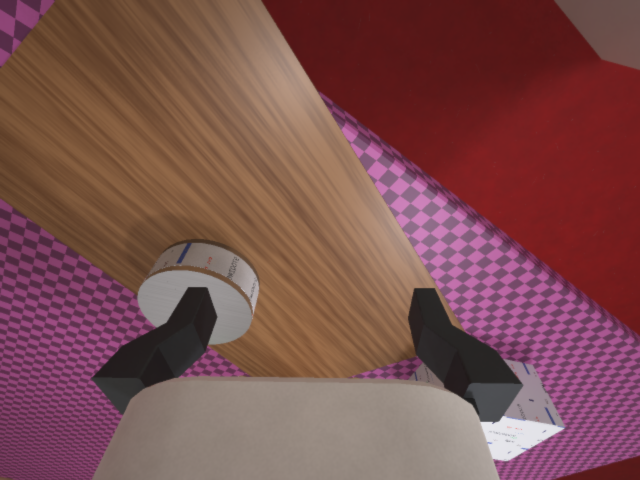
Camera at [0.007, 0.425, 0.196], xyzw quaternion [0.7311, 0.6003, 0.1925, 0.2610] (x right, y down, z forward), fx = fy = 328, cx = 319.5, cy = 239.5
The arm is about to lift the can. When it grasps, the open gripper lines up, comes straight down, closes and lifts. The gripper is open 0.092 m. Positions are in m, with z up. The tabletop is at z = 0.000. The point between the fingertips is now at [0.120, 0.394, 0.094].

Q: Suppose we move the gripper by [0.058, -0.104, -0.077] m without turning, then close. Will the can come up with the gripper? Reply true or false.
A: true

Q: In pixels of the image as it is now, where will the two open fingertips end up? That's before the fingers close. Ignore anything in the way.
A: [149, 292] and [261, 292]

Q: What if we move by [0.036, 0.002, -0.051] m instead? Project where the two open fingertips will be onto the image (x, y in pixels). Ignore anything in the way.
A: [260, 280] and [401, 280]

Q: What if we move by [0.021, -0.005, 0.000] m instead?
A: [219, 331] and [401, 332]
